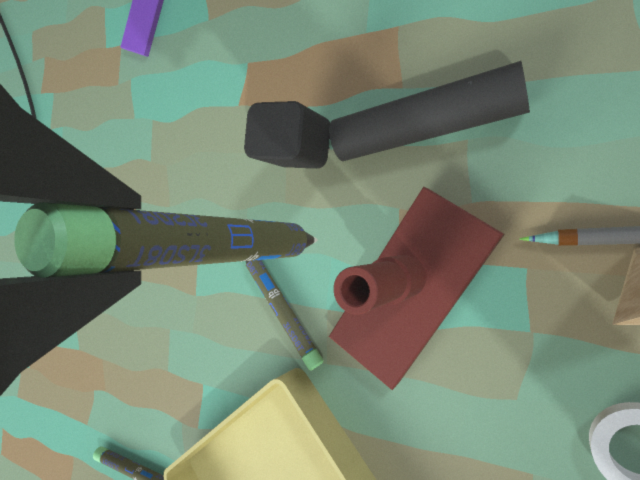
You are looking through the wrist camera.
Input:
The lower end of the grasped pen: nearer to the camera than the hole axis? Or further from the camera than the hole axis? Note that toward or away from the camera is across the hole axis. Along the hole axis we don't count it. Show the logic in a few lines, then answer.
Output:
Leading end at (316, 240), hole at (354, 290)
Gap along the axis ≈ 18.5 mm
Pushed straight in, it lands at (338, 239)
Its miss has a component of 9.6 px further from the camera
Scale that way ≈ 2.35 px/mm
Offset = 9.6 / 2.35 = 4.1 mm
Answer: further
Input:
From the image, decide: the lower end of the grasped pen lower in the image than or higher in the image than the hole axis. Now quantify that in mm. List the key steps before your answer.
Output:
Leading end at (316, 240), hole at (354, 290)
Gap along the axis ≈ 18.5 mm
Pushed straight in, it lands at (338, 239)
Its miss has a component of 52.4 px toward the top of the picture
Scale that way ≈ 2.57 px/mm
Offset = 52.4 / 2.57 = 20.4 mm
Answer: higher, 20.4 mm
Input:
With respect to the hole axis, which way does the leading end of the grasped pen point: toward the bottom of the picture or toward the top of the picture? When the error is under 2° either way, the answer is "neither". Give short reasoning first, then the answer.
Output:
Leading end at (316, 240)
50 mm back along its center line: (235, 240)
If it were straight, that would be at (222, 240)
The difference has a component of 1.9 px toward the bottom of the picture
At about 4.03 px/mm, that's 1.9 / 4.03 = 0.5 mm
Its back end leans asin(0.5 / 50) = 1° that way, so its leading end points toward the top of the picture
Answer: neither
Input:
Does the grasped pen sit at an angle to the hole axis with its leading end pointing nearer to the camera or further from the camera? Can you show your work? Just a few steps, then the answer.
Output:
Leading end at (316, 240)
50 mm back along its center line: (235, 240)
If it were straight, that would be at (222, 240)
The difference has a component of 12.2 px nearer to the camera
At about 3.21 px/mm, that's 12.2 / 3.21 = 3.8 mm
Its back end leans asin(3.8 / 50) = 4° that way, so its leading end points further from the camera
Answer: further
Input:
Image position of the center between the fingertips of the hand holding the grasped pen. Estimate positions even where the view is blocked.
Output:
(132, 239)
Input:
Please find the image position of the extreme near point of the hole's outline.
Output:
(369, 288)
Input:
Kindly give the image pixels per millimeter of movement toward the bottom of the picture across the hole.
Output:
2.6
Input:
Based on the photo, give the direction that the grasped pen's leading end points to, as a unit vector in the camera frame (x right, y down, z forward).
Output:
[0.39, 0.00, 0.92]
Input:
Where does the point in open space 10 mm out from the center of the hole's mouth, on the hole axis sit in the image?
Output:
(344, 293)
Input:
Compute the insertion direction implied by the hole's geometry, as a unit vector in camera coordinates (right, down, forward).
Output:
[0.46, 0.00, 0.89]
